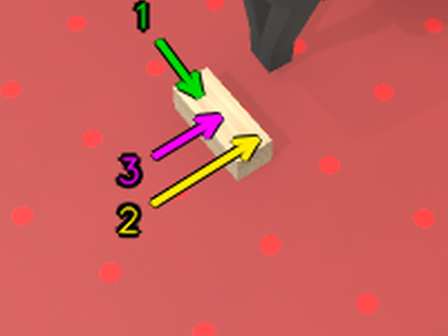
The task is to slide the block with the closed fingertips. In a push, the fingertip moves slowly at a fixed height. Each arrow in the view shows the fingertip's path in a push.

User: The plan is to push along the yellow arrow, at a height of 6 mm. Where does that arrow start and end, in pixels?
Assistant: From (154, 203) to (255, 140)

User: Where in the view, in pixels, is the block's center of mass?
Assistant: (222, 123)

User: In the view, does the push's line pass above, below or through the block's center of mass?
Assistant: Below it

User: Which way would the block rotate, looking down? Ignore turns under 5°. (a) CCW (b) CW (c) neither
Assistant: a
